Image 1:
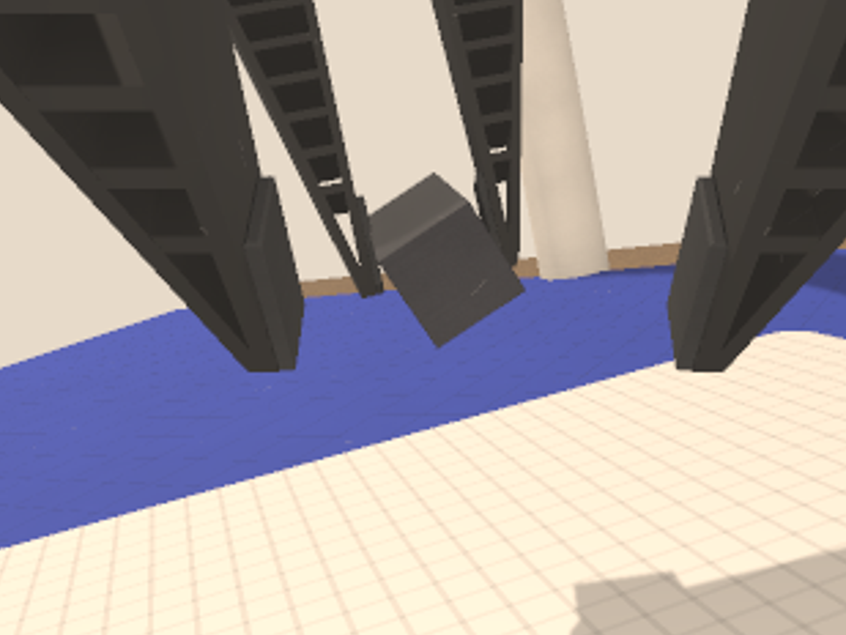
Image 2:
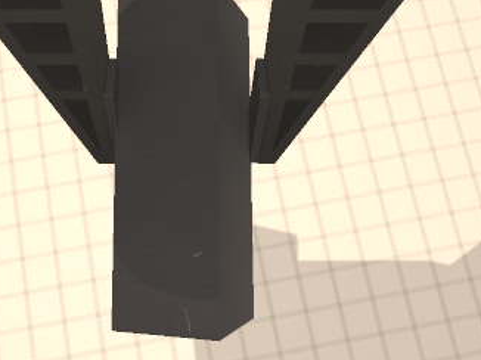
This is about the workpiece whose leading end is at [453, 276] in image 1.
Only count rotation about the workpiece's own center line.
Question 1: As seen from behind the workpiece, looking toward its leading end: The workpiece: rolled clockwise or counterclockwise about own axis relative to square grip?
clockwise
